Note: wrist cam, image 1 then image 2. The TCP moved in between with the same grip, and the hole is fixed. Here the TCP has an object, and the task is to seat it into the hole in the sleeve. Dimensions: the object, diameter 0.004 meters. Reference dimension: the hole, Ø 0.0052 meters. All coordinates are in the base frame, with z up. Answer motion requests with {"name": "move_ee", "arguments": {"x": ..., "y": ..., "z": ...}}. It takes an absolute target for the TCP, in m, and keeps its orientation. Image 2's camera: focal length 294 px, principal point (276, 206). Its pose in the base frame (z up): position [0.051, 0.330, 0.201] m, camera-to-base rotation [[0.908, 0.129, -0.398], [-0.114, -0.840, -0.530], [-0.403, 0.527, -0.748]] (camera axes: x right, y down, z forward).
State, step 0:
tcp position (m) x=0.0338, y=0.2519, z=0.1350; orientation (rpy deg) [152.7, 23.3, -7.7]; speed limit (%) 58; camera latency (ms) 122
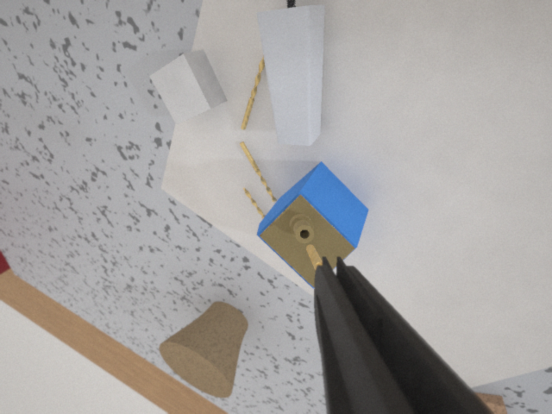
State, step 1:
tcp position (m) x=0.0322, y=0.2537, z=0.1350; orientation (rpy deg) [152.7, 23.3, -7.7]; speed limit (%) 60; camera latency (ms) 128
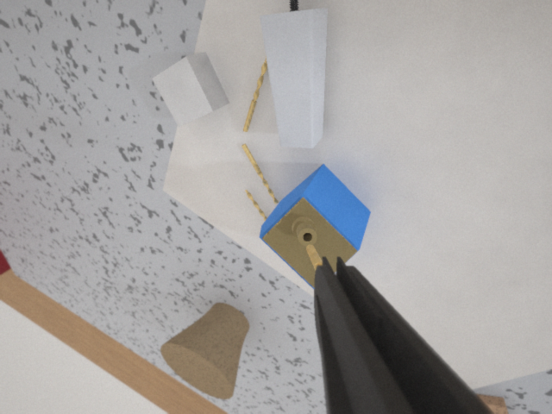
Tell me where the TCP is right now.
x=0.0322, y=0.2537, z=0.1350
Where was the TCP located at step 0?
x=0.0338, y=0.2519, z=0.1350
